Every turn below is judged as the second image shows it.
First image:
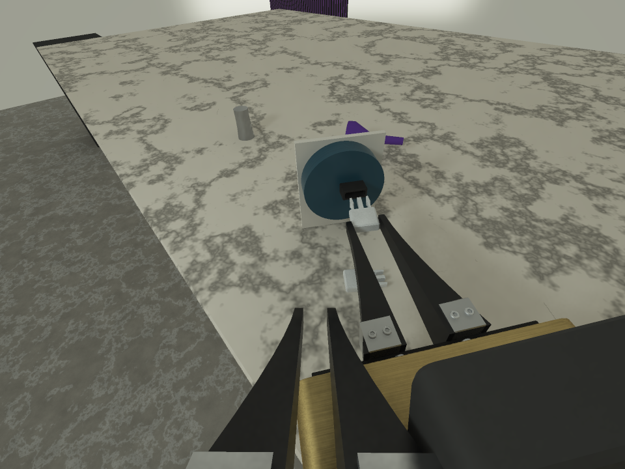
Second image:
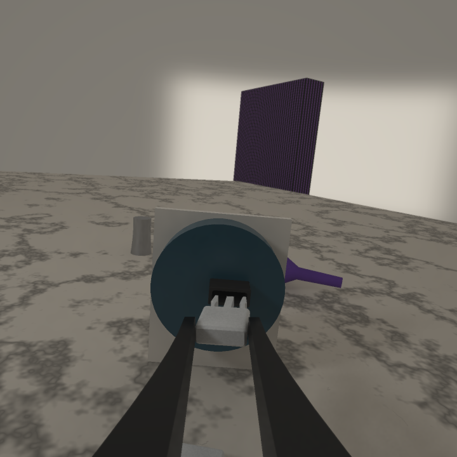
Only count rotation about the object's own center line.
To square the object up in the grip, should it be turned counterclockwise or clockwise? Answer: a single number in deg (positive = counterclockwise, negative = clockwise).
0
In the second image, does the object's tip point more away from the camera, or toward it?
away
